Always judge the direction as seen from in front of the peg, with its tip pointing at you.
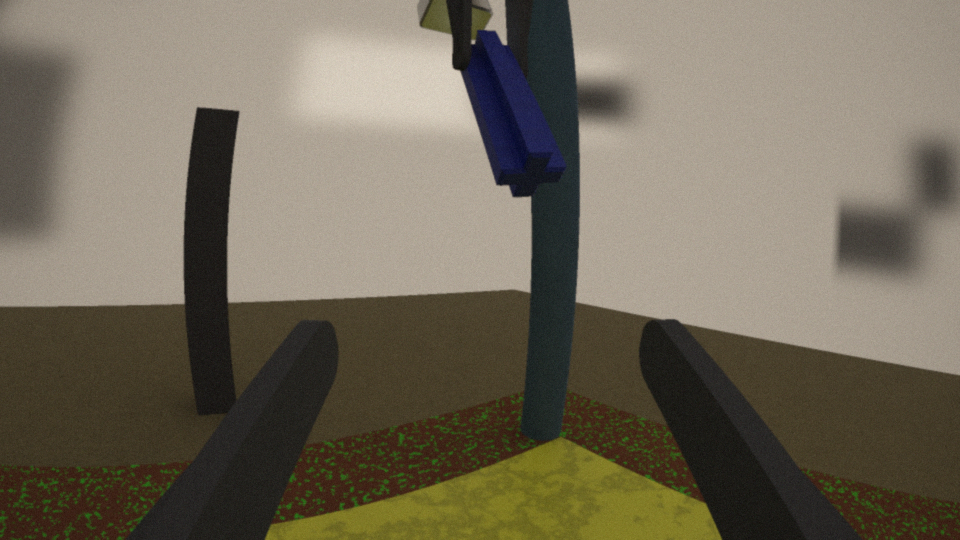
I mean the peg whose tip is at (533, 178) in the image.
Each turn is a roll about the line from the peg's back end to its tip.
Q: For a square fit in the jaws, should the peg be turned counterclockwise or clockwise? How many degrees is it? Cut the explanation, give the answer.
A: clockwise, 16°
